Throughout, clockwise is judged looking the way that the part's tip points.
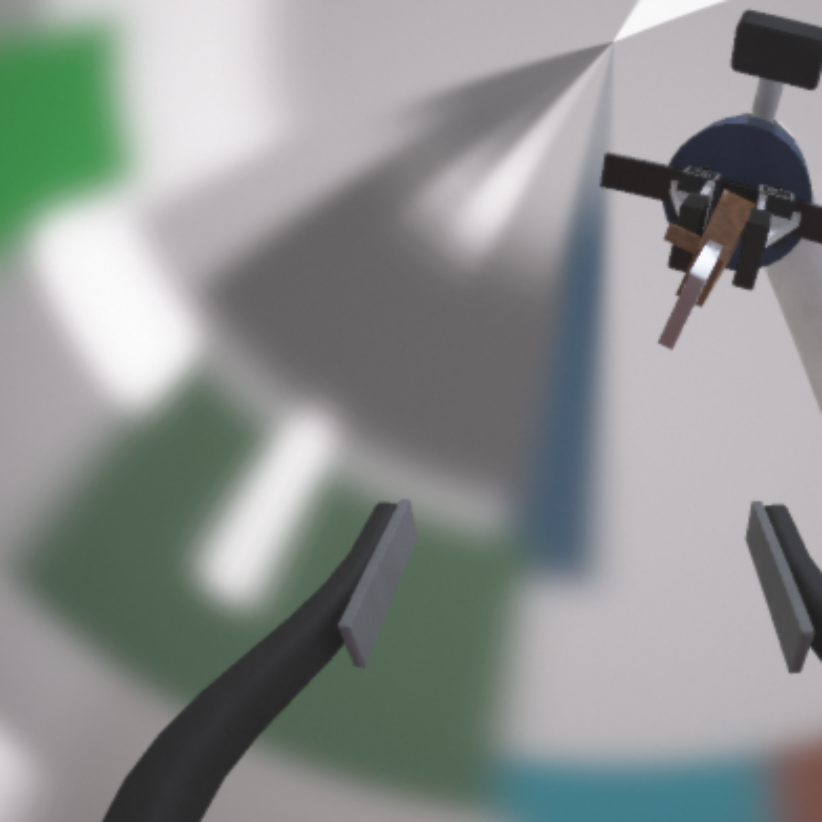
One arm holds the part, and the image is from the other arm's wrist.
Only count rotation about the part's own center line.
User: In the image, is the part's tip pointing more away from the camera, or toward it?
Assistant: Toward
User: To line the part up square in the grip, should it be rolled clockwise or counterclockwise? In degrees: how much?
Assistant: Clockwise, 11°
